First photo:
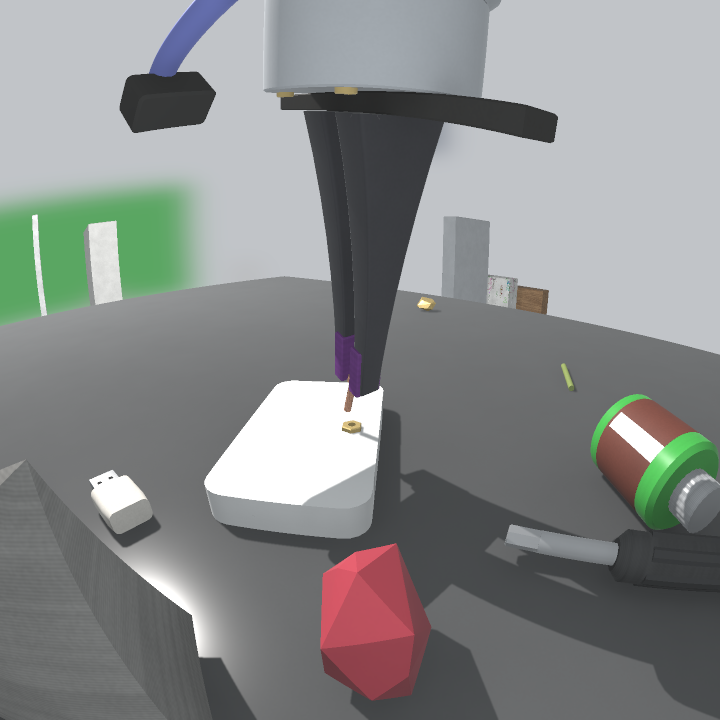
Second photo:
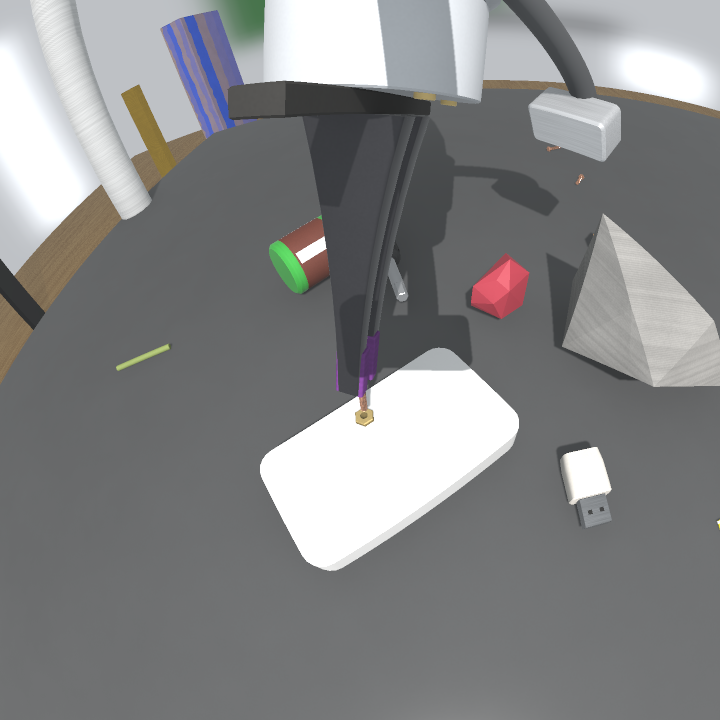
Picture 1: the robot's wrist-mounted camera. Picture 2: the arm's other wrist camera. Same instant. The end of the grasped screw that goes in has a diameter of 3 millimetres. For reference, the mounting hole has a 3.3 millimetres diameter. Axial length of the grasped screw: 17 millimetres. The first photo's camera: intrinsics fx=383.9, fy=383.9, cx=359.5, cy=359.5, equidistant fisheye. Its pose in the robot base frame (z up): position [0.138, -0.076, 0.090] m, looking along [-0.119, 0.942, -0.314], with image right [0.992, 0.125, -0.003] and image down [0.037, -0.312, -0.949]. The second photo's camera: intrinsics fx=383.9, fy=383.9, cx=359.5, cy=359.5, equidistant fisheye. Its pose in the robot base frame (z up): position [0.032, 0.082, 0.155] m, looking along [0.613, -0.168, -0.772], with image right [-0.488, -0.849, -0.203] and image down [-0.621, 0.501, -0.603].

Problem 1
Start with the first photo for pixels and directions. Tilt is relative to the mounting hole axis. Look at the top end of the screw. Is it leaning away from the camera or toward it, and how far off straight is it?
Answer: Toward the camera, 15 degrees
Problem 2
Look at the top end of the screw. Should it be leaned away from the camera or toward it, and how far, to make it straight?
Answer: Away from the camera, 15 degrees
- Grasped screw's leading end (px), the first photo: (347, 409)
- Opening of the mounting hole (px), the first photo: (351, 424)
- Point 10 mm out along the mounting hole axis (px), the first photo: (351, 402)
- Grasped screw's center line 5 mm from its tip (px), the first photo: (349, 400)
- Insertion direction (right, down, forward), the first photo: [0.00, 0.95, 0.31]
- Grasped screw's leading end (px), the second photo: (364, 409)
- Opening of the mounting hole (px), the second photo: (363, 415)
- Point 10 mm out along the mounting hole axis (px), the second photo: (359, 403)
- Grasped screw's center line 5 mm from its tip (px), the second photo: (363, 400)
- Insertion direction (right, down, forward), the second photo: [0.20, 0.60, 0.77]
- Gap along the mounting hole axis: 7 mm
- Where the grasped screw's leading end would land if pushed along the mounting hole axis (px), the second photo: (367, 417)
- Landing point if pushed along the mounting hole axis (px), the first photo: (347, 425)
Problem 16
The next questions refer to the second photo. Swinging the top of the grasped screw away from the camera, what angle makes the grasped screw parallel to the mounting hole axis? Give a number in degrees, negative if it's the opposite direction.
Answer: -15
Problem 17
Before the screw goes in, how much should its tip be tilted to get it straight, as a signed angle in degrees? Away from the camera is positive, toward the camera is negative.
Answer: +15°
